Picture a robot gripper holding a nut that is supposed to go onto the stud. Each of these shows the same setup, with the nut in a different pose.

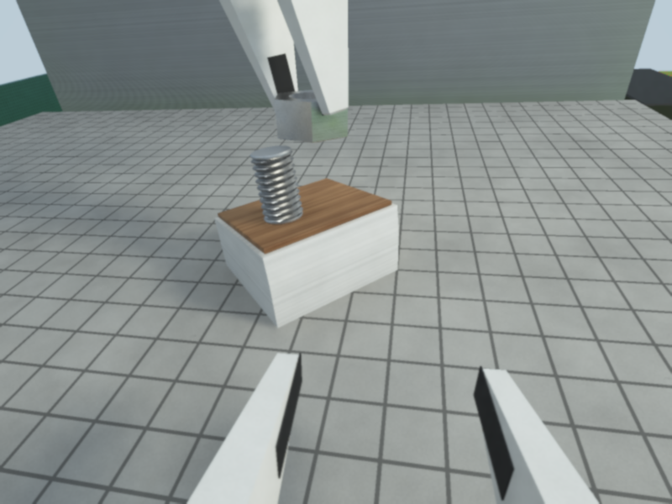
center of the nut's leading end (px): [312, 133]
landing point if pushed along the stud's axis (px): [313, 139]

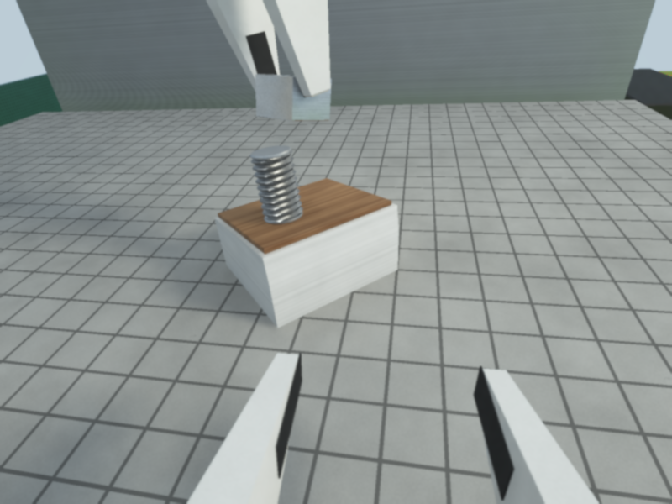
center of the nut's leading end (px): [293, 116]
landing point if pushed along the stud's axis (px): [298, 143]

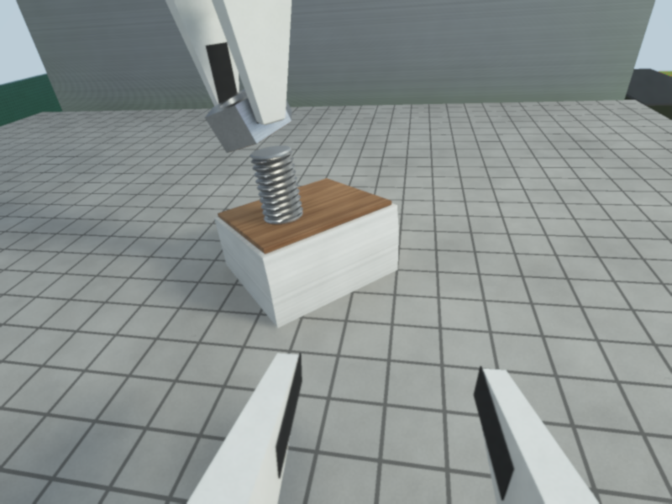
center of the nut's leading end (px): [260, 131]
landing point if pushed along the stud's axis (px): [264, 150]

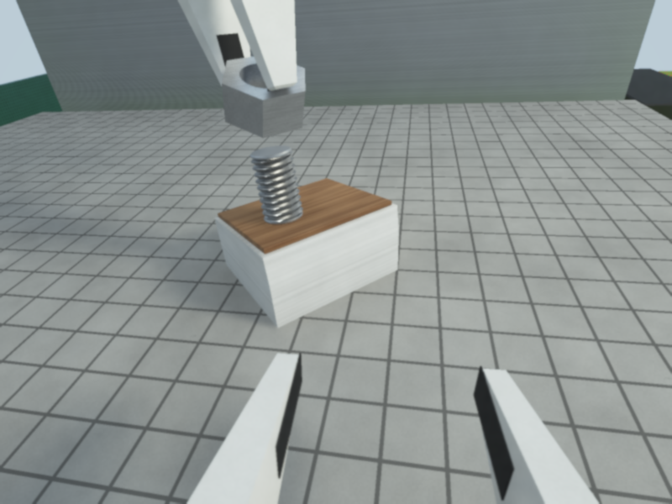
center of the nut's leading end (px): [265, 113]
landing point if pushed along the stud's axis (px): [273, 151]

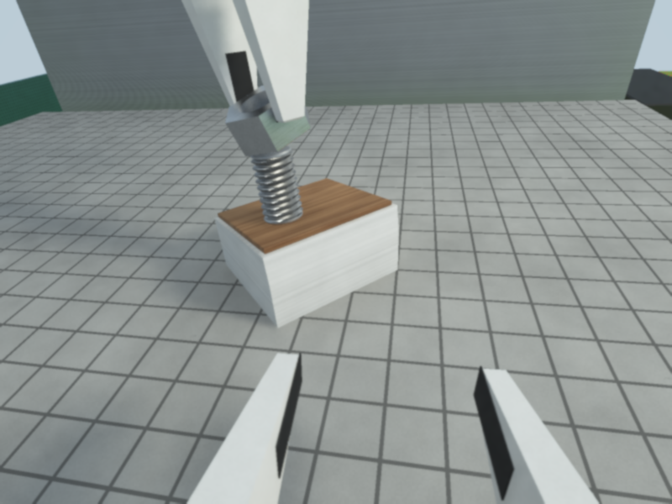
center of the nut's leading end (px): [277, 134]
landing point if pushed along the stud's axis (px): [280, 147]

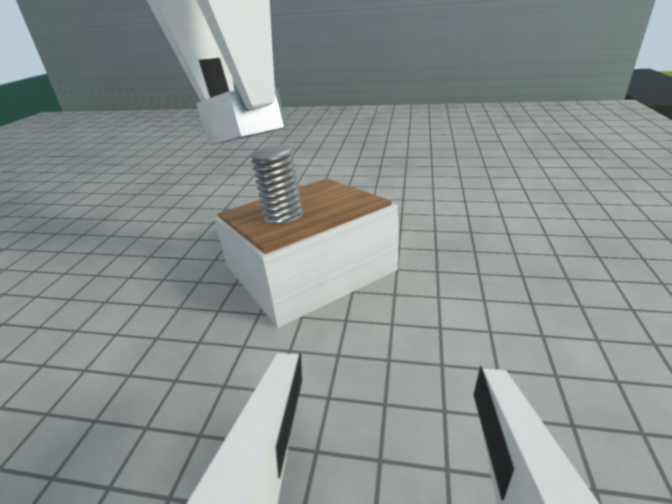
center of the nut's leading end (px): [250, 136]
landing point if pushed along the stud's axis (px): [254, 155]
